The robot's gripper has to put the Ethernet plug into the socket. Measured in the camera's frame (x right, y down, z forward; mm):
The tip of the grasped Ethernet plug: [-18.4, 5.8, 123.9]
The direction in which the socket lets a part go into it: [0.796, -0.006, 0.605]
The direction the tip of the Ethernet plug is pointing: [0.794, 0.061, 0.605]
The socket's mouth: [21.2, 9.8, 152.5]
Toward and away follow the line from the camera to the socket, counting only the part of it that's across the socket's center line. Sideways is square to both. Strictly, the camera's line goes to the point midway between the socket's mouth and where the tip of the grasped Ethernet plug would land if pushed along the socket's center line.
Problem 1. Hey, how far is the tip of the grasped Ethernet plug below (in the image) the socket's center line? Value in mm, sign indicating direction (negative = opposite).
-4.4
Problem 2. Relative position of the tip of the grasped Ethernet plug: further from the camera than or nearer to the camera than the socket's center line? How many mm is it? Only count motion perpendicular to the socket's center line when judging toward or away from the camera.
Further, 0.9 mm
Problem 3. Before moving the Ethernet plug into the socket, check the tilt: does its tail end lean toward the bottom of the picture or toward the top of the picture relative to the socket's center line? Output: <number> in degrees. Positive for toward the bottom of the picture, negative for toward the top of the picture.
-4
